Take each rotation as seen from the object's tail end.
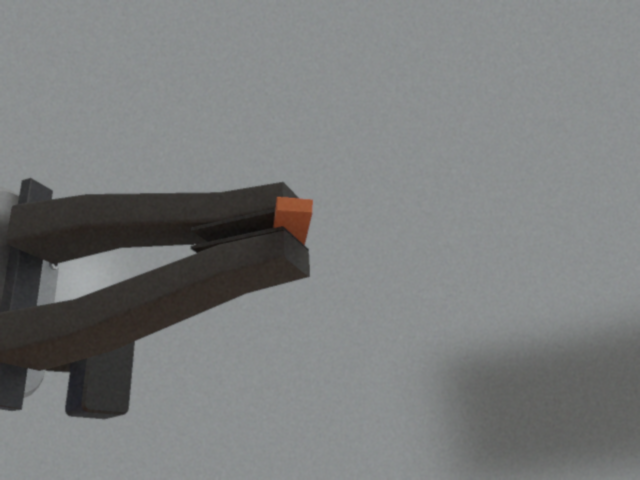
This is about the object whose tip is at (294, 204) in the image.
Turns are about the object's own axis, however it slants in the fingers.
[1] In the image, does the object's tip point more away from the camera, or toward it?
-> Toward

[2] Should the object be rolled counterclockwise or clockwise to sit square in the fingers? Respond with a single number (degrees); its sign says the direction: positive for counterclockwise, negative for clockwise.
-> -4
